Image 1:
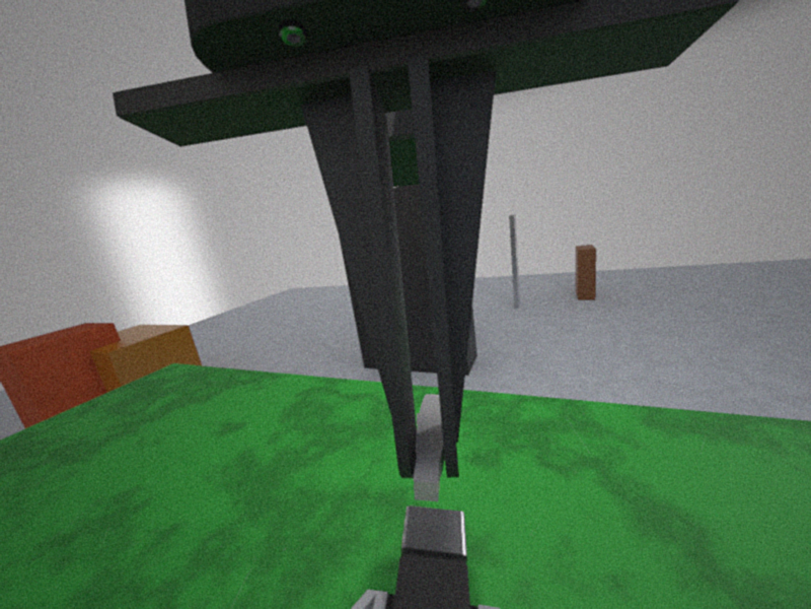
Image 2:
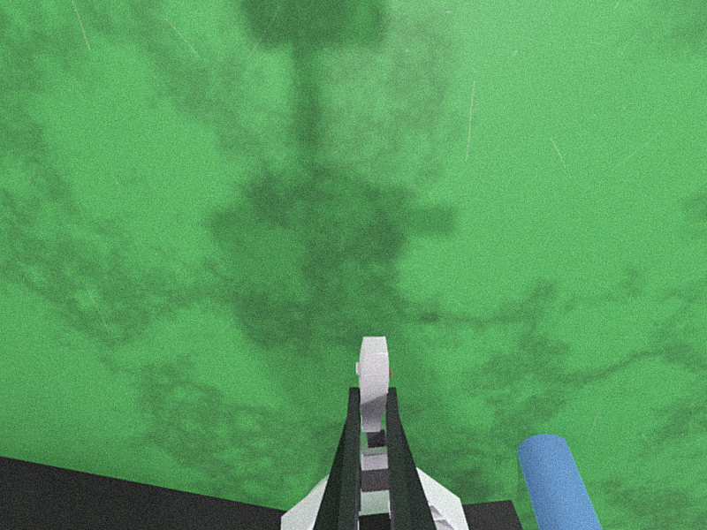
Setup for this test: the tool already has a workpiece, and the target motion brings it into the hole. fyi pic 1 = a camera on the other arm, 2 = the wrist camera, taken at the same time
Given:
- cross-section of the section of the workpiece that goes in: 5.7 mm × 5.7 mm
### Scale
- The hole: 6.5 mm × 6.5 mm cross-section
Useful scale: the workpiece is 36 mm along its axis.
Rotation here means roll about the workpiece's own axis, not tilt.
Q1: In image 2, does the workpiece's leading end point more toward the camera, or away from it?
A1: away
